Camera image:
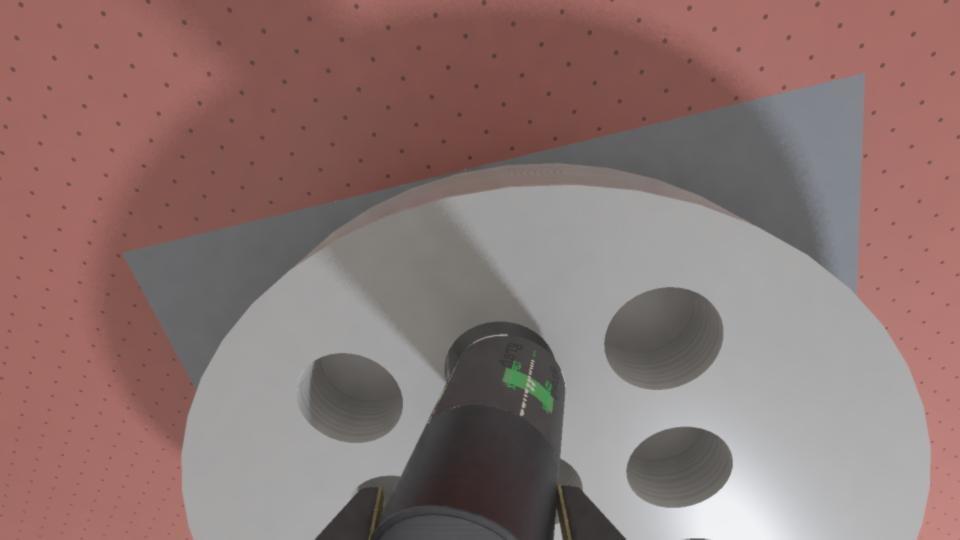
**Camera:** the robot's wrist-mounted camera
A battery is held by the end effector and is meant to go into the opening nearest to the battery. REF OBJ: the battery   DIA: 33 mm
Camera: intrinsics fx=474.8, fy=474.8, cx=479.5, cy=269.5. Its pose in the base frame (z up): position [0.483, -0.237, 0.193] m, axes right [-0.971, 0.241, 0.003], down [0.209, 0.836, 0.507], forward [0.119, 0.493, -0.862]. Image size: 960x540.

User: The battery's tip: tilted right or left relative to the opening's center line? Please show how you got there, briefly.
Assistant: Tip at (508, 384)
50 mm back along its center line: (468, 528)
If it were straight, that would be at (513, 534)
The difference has a component of 44.4 px left
At about 5.13 px/mm, that's 44.4 / 5.13 = 8.7 mm
Its tail end leans asin(8.7 / 50) = 10° that way, so its tip points right
So: Right
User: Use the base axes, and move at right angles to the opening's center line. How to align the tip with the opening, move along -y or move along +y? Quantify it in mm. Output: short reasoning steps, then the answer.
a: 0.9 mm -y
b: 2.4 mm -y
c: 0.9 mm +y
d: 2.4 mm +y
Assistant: Move right ≈ -2.4 mm, along [-0.98, 0.20, 0.03]
Move farther from the camera ≈ -2.0 mm, along [0.20, 0.97, 0.16]
y: -2.4 × 0.2 + -2.0 × 0.97 = -2.4 mm
So: b
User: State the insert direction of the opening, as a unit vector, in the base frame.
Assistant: [0.00, 0.17, -0.99]
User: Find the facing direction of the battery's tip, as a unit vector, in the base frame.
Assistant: [-0.17, 0.22, -0.96]
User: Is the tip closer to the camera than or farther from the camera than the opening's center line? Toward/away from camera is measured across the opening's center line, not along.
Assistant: Farther
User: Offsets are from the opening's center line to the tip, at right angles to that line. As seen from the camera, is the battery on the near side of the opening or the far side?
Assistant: far
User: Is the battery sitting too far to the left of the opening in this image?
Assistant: No
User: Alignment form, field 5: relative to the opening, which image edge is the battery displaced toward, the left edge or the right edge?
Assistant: Right edge
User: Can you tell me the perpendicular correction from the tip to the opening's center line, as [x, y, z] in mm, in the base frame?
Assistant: [1.9, -2.4, -0.4]
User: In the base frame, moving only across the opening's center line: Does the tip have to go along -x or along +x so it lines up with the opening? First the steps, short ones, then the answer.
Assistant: Move right ≈ -2.4 mm, along [-0.98, 0.20, 0.03]
Move farther from the camera ≈ -2.0 mm, along [0.20, 0.97, 0.16]
x: -2.4 × -0.98 + -2.0 × 0.2 = 2.0 mm
So: +x
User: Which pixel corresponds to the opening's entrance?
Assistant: (500, 371)
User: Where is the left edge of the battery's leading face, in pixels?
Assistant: (454, 379)
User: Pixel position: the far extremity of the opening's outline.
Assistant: (501, 417)
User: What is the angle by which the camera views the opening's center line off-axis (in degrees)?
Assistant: 33°
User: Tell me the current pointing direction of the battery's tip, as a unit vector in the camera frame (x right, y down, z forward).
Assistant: [0.21, -0.34, 0.92]
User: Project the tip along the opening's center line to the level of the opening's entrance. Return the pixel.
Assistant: (508, 377)
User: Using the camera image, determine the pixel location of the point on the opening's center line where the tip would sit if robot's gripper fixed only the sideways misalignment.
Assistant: (500, 378)
